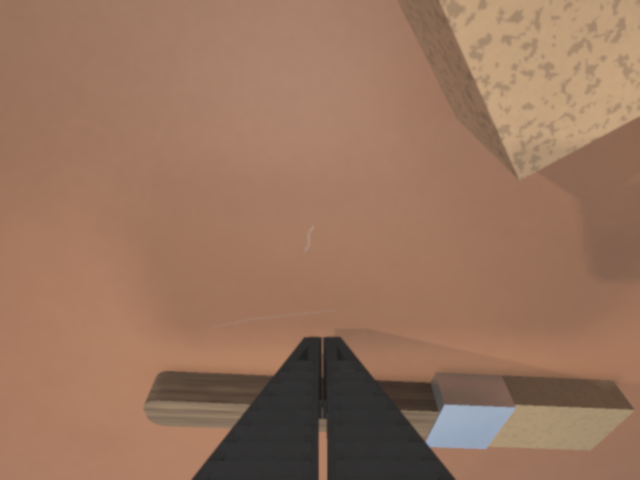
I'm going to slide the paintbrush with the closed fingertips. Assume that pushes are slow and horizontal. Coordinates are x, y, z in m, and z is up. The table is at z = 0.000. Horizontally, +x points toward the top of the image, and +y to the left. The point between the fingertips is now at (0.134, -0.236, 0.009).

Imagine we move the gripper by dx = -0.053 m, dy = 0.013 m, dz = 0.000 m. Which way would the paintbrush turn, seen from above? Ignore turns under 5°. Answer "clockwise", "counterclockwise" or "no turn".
counterclockwise

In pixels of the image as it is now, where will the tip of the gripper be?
(289, 429)

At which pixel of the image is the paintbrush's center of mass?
(410, 409)

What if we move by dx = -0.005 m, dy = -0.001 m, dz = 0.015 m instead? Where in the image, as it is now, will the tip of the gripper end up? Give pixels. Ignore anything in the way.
(326, 399)

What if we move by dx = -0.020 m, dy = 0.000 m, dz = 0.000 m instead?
(322, 382)

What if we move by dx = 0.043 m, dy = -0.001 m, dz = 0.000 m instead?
(326, 237)
